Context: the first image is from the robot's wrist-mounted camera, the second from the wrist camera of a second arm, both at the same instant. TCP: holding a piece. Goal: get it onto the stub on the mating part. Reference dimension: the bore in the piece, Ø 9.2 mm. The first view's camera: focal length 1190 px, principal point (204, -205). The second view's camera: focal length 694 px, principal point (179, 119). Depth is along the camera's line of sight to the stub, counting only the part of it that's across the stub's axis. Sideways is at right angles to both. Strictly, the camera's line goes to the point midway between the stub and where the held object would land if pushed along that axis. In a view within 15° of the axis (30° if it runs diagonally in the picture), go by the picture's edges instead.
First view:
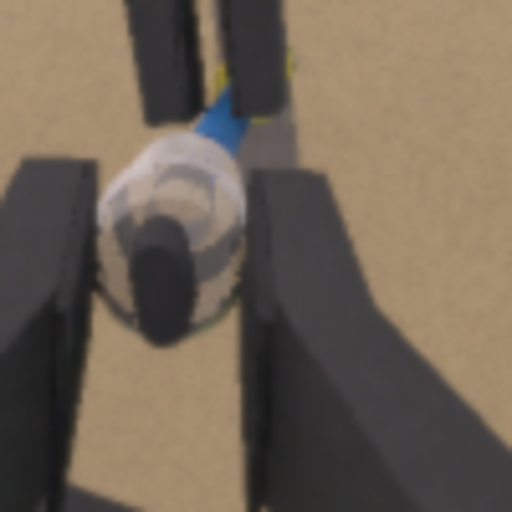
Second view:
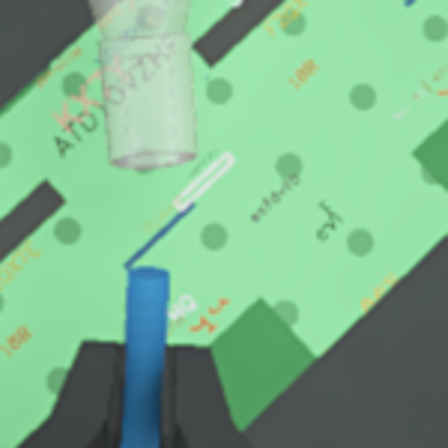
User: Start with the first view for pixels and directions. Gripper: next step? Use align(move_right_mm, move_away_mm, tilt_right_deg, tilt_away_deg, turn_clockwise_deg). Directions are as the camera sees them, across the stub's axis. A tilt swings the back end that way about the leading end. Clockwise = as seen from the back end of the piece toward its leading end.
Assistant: align(-0.1, 0.0, -3, 8, 0)
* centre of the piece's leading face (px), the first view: (185, 191)
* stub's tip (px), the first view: (204, 157)
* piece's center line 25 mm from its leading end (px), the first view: (177, 222)
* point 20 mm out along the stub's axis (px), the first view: (186, 187)
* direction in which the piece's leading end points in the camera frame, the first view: [0.02, 0.17, 0.99]
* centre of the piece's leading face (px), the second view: (153, 159)
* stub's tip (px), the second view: (148, 272)
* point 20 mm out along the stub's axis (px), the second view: (153, 169)
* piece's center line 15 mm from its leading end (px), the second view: (147, 81)
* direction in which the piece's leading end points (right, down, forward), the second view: [0.07, 0.99, 0.15]
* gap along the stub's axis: 22.0 mm
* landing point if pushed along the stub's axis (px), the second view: (148, 272)
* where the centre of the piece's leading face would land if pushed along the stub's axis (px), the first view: (205, 158)
